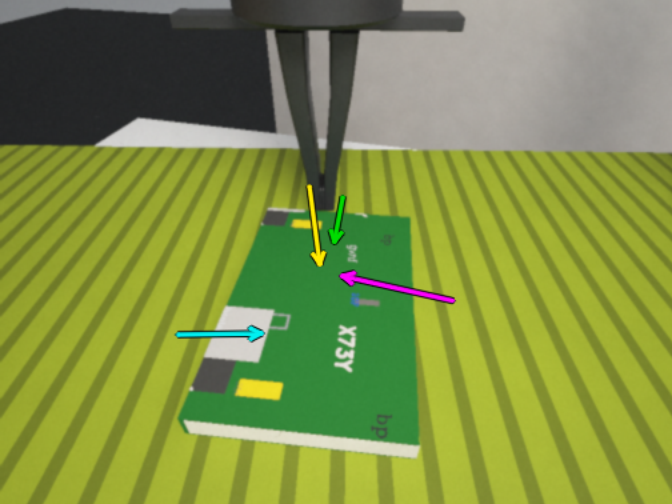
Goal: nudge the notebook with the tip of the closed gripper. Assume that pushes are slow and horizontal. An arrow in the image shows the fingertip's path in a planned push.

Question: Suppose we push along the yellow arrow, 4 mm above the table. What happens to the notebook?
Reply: It slides along with almost no turn.
